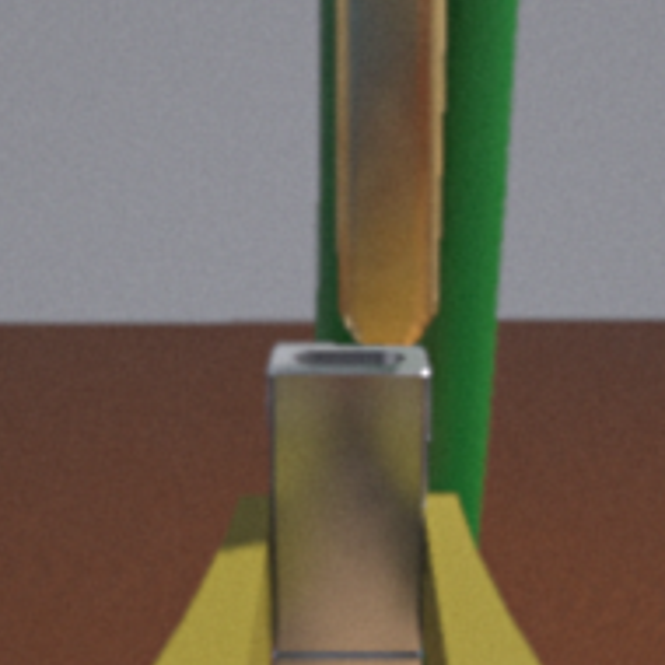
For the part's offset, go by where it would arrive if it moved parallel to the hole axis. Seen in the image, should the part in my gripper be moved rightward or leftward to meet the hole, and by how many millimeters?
Leftward, 4.5 mm

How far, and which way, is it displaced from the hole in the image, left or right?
4.5 mm right

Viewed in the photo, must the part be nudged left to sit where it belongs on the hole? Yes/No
Yes

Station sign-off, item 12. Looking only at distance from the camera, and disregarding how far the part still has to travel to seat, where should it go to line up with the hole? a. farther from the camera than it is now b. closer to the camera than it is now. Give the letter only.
a

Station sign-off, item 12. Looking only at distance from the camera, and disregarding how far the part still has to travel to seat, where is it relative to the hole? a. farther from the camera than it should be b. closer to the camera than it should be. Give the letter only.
b
